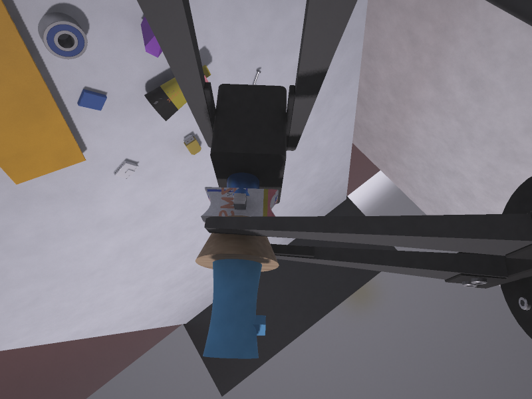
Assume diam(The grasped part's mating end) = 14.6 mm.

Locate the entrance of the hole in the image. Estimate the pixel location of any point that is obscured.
x=244, y=181
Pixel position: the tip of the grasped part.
x=243, y=180
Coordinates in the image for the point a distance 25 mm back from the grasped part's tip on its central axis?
x=239, y=232
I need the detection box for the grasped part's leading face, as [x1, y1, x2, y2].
[228, 172, 258, 187]
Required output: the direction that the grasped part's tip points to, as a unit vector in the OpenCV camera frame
[0.03, -0.91, 0.41]
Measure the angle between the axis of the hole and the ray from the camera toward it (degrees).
63
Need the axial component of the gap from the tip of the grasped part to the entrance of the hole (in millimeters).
3
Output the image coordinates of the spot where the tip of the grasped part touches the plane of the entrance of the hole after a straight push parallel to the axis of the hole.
x=243, y=175
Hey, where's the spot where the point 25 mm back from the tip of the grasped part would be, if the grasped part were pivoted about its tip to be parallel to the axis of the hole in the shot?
x=239, y=232
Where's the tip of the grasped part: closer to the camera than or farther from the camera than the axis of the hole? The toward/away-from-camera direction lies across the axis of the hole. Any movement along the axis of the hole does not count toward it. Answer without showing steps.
Closer
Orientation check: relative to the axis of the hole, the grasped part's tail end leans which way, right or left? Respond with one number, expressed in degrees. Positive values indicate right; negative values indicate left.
0
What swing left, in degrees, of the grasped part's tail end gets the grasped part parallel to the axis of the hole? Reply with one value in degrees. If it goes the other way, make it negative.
0
